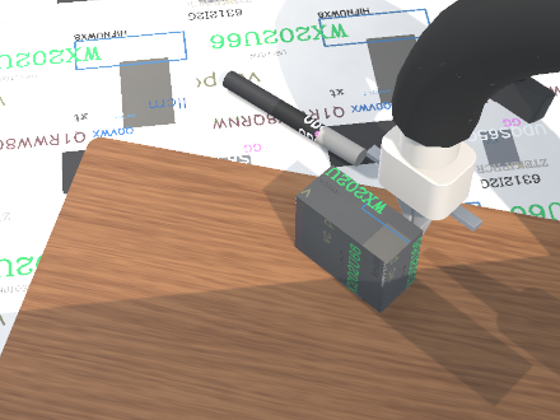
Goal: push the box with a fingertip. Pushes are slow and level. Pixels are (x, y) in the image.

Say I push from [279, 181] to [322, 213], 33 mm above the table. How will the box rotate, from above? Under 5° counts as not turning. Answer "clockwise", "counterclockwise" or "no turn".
no turn
